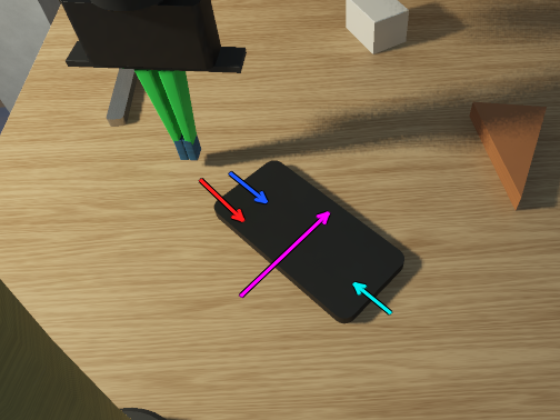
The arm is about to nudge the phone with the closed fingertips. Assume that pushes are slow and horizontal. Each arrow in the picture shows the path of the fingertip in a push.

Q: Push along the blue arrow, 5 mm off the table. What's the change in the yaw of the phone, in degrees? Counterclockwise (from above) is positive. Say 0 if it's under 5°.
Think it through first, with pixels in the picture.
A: The push goes from (230, 173) to (265, 201).
In the picture, it goes mostly right.
The center of mass is at (306, 233).
The push's line passes through the center of mass.
Pushing right, through the center of mass, slides it with almost no turn.
Answer: 0
